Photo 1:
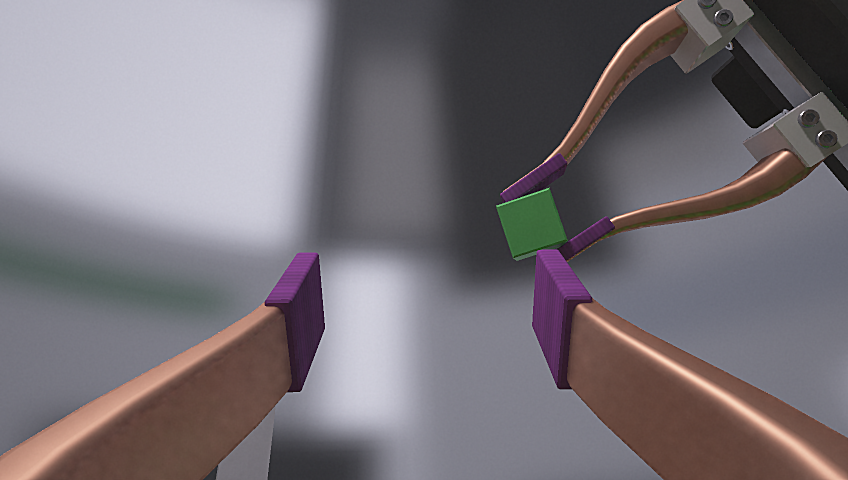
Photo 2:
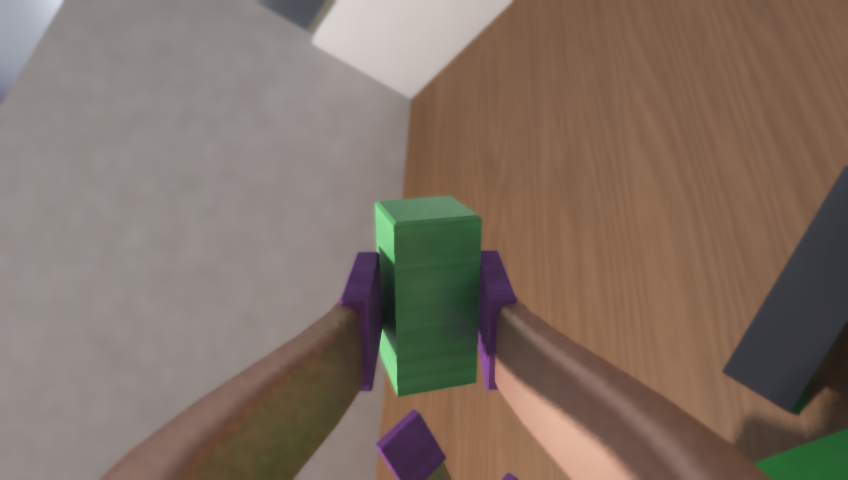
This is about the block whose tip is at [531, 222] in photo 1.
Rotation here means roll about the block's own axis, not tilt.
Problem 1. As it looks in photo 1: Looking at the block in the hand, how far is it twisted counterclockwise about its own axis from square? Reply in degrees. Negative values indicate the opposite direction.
-16
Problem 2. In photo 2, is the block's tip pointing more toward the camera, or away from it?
away
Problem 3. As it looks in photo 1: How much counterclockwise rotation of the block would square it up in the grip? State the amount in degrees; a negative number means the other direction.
16
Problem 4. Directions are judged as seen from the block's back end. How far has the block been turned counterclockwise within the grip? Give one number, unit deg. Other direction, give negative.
16
